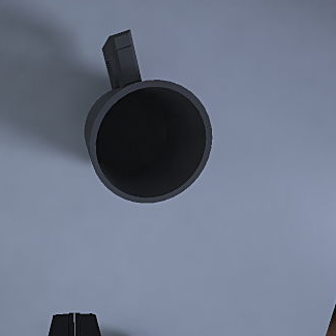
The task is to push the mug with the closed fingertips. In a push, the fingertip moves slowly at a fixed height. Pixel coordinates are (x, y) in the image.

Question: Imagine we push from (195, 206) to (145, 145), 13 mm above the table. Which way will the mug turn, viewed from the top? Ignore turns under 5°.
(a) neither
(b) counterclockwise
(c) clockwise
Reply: a
